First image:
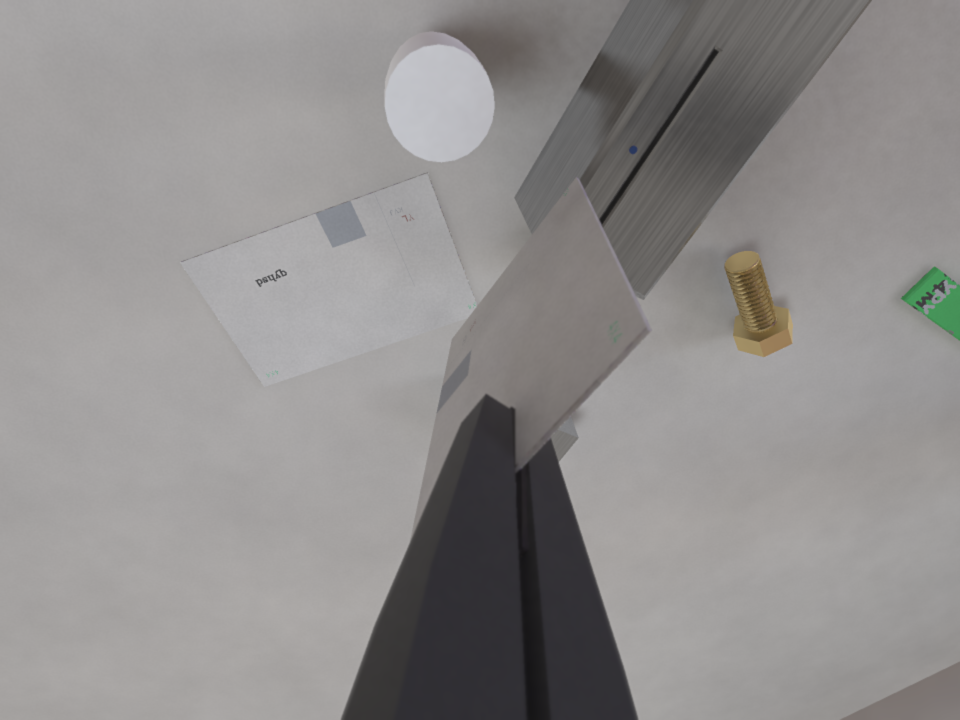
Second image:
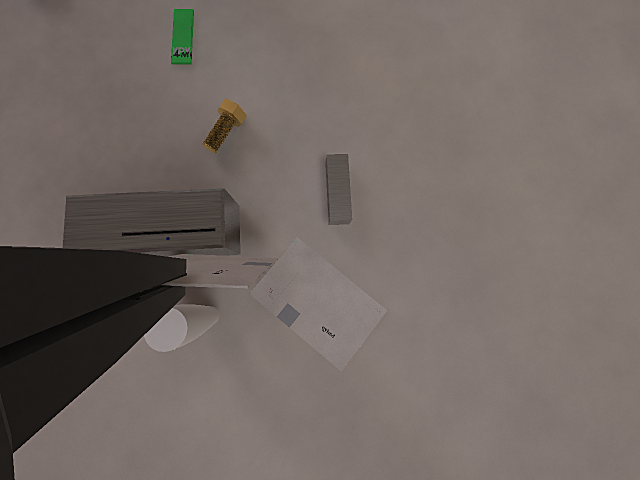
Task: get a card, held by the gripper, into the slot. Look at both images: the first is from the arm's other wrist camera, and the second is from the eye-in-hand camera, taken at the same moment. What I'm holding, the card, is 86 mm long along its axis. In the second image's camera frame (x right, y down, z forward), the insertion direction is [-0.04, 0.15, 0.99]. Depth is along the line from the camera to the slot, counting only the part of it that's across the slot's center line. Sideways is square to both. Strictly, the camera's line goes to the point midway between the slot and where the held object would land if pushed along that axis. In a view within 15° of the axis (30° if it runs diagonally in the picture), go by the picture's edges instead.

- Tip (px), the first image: [511, 264]
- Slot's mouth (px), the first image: [645, 157]
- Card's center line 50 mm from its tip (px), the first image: [510, 352]
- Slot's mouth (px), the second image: [168, 231]
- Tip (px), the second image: [231, 256]
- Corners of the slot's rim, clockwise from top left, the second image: [122, 233], [212, 228], [212, 230], [122, 235]
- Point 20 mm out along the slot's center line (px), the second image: [150, 225]
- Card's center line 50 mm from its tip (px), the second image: [198, 267]
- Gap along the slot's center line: 5.7 mm
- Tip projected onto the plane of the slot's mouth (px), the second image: [233, 257]
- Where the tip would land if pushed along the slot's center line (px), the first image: [507, 255]

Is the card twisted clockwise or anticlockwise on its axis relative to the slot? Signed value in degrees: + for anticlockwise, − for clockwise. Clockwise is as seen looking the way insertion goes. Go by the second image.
-6

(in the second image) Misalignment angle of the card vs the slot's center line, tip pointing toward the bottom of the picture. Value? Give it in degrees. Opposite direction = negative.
-10

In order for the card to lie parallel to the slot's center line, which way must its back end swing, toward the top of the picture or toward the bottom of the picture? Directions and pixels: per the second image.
Up

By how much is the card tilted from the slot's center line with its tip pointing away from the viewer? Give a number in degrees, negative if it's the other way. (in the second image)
4

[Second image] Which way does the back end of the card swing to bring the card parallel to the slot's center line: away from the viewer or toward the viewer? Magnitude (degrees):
Away, 4°

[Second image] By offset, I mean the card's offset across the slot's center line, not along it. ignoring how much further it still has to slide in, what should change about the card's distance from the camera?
make it farther

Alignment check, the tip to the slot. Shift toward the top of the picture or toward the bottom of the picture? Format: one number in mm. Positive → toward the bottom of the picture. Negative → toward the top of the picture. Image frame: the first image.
-24.7

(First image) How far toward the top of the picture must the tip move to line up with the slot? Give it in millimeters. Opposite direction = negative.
24.7
